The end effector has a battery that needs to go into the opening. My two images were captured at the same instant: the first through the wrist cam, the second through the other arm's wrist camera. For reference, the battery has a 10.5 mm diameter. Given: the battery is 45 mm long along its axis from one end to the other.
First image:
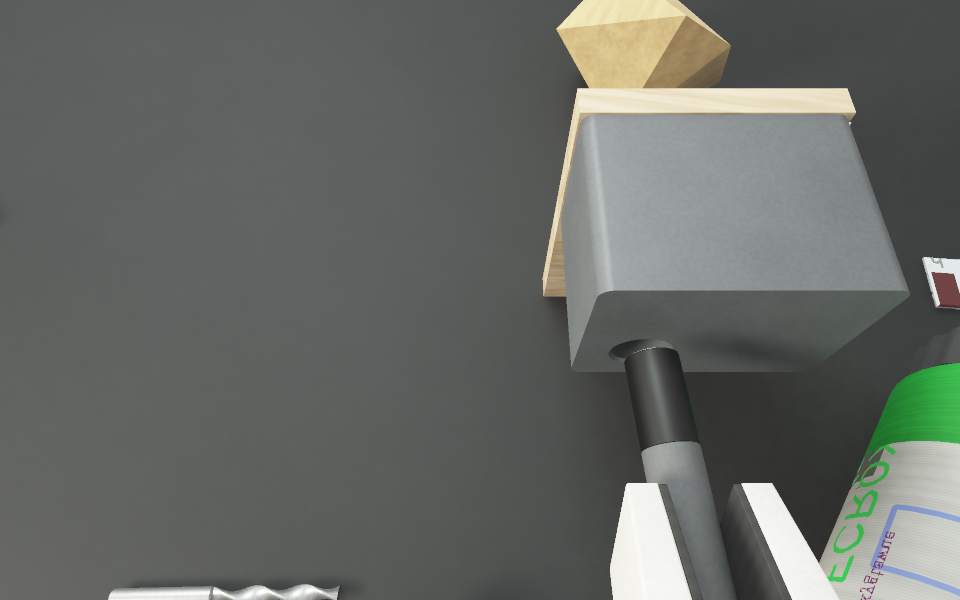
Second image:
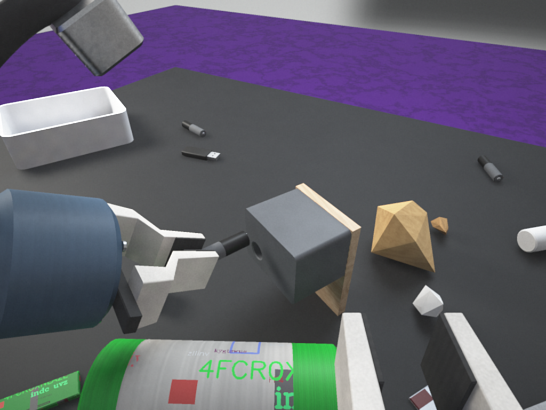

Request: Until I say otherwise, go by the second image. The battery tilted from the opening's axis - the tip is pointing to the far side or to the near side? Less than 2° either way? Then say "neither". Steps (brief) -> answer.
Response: If it were straight, the battery would be seen about 70° from end-on
It's seen about 66° from end-on
Its back end leans 70 - 66 = 4° to the near side, so its tip points to the far side
Final answer: far side
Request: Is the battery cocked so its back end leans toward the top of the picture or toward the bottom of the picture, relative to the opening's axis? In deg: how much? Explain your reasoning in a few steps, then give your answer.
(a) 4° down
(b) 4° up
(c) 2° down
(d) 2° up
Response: Tip at (245, 238)
20 mm back along its center line: (219, 250)
If it were straight, that would be at (218, 250)
The difference has a component of 0.9 px toward the bottom of the picture
At about 1.6 px/mm, that's 0.9 / 1.6 = 0.6 mm
Its back end leans asin(0.6 / 20) = 2° that way, so its tip points toward the top of the picture
Final answer: c
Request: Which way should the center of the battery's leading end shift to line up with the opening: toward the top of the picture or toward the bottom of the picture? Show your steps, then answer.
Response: Tip at (245, 238), opening at (256, 250)
Gap along the axis ≈ 6.9 mm
Pushed straight in, it lands at (254, 234)
Its miss has a component of 16.1 px toward the top of the picture
Scale that way ≈ 1.5 px/mm
Offset = 16.1 / 1.5 = 10.7 mm
Final answer: down
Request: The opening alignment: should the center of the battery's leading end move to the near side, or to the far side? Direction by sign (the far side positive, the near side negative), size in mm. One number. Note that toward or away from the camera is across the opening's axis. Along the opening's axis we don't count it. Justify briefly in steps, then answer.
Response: The second image: tip at (245, 238), opening at (256, 250)
The first image: tip at (650, 357), opening at (640, 351)
Let g be the gap along the axis, d the offset away from the second image's camera, and s the offset downward in the second image
s ≈ -10.8 mm
In the second image it looks 3.2 mm out along the axis: 0.93 g + 0.36 d + 0.01 s = 3.2
In the first image it looks 1.8 mm across the axis (right is positive): -0.85 d + 0.53 s = 1.8
Solving: g = 7.0 mm, d = -8.9 mm
Final answer: 8.9
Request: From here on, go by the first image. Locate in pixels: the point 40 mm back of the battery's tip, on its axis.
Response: (698, 581)
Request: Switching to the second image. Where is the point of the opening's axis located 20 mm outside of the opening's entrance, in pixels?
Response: (230, 262)
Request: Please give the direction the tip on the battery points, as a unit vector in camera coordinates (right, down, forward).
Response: [0.79, -0.34, 0.50]
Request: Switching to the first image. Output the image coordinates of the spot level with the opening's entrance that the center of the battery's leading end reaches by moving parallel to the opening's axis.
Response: (646, 325)
